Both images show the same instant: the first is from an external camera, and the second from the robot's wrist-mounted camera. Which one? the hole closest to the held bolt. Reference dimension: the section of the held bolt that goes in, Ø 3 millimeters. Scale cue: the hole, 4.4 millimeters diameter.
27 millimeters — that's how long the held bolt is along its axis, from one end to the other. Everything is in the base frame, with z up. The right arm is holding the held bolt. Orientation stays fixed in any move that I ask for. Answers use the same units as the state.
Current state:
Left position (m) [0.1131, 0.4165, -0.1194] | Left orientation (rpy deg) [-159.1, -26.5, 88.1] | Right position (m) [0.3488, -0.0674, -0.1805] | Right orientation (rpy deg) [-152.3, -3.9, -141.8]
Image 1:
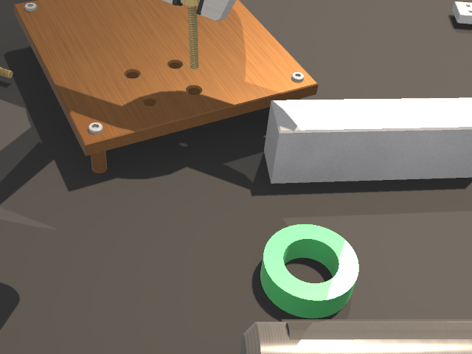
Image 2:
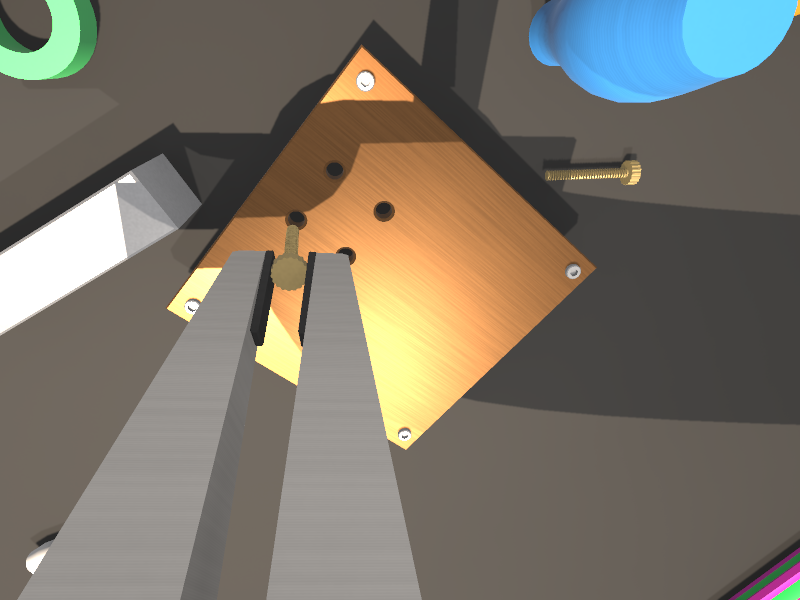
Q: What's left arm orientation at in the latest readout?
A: [-159.1, -26.5, 88.1]
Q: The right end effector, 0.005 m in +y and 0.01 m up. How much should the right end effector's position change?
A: [0.0000, 0.0050, 0.0100]
